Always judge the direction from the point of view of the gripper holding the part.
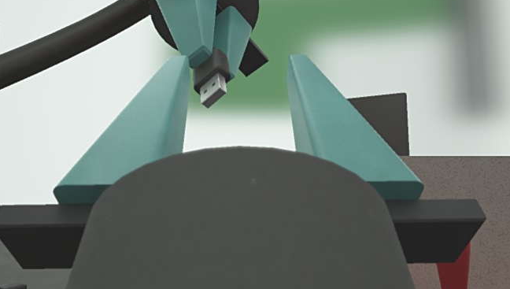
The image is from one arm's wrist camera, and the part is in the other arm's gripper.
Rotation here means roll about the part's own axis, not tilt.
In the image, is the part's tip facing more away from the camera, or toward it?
Toward
